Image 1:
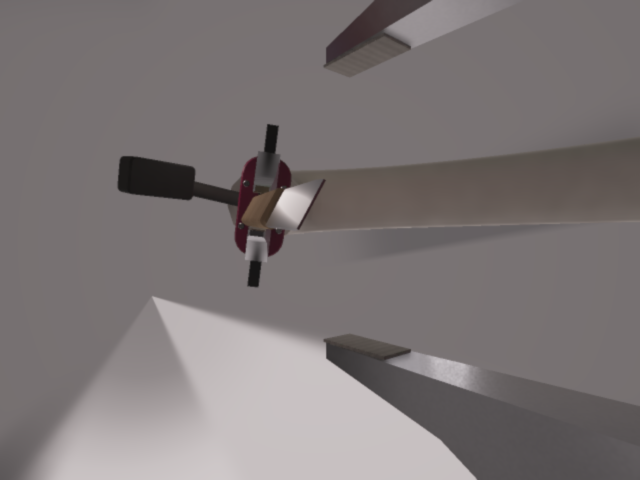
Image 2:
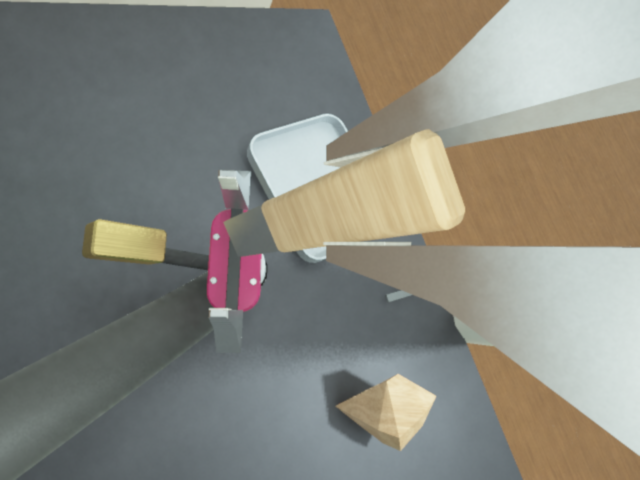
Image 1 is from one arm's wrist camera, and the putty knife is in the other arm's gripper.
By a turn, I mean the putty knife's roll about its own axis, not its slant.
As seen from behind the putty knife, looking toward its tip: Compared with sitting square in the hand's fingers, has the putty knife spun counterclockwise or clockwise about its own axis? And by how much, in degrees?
Counterclockwise, 22 deg
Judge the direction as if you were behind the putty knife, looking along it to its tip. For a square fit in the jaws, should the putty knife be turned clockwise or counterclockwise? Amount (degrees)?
Clockwise, 22 deg
